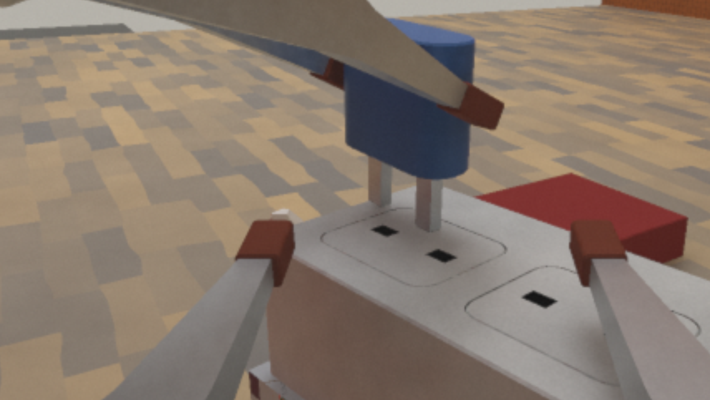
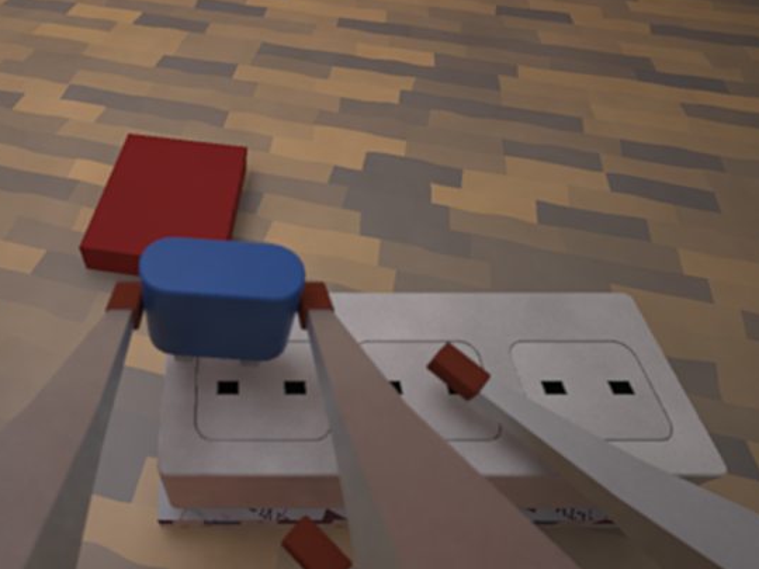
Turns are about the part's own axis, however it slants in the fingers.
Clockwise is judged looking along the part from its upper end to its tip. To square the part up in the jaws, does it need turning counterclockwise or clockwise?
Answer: counterclockwise
